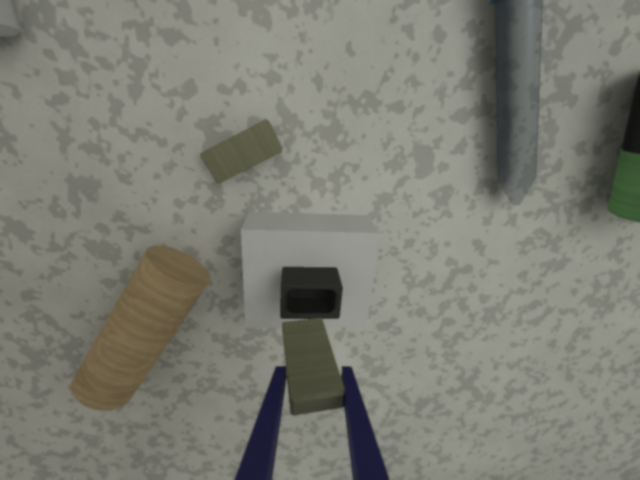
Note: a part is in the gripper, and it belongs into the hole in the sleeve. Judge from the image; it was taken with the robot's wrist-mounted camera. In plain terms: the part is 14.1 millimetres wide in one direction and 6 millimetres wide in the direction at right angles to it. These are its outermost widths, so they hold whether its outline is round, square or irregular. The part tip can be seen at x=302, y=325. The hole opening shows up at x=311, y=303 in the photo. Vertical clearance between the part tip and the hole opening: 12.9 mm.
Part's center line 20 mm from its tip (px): x=311, y=369
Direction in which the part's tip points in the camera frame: [-0.18, -0.34, 0.92]
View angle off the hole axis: 35.6 degrees
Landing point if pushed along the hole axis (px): x=301, y=303
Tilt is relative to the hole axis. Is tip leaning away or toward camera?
away
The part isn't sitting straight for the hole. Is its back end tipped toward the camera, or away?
Toward
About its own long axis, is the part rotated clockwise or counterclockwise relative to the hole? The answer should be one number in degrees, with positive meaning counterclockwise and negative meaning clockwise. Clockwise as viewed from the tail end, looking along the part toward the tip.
2.7
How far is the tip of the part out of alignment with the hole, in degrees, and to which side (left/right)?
6.0 degrees, left
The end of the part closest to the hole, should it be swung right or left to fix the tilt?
It should be swung right.
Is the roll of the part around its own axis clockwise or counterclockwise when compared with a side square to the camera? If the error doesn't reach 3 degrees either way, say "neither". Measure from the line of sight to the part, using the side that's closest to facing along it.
Clockwise
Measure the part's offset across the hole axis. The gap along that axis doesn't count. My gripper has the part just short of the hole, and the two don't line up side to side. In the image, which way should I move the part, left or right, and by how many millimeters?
Right, 4 mm
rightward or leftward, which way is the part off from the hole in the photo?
leftward
